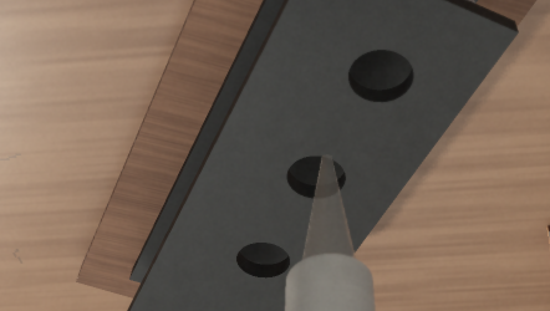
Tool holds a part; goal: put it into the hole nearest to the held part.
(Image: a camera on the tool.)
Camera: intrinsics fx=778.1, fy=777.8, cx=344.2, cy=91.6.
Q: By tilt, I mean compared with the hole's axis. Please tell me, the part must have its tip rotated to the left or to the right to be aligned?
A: To the right.

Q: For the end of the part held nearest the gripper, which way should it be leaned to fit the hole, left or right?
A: left

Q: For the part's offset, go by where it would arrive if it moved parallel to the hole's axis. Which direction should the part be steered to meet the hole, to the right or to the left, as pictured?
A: It should be steered to the right.

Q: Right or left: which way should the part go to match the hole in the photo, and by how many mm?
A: Right, 7.9 mm

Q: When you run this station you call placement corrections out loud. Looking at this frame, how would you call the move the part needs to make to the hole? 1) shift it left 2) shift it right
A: 2

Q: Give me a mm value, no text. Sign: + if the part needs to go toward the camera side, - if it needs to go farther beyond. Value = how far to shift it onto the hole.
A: -2.7
